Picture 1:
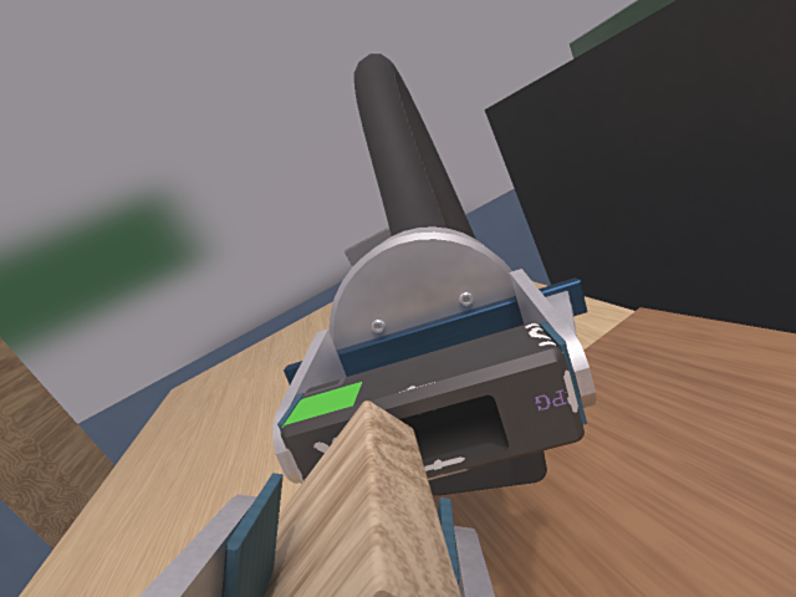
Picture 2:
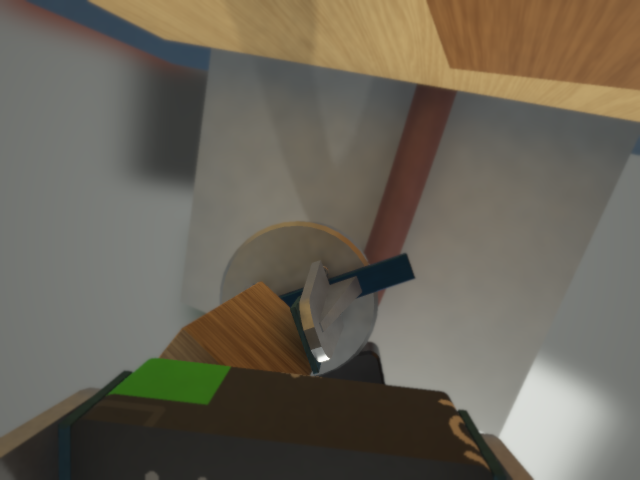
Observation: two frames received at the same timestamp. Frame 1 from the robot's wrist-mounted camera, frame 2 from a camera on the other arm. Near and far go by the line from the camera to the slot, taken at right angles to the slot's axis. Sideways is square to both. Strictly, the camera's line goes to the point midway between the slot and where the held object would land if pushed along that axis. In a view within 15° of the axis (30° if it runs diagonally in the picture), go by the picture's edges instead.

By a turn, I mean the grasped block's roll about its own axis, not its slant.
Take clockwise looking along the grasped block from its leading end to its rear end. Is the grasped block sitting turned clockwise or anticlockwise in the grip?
Anticlockwise
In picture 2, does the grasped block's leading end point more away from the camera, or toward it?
Toward
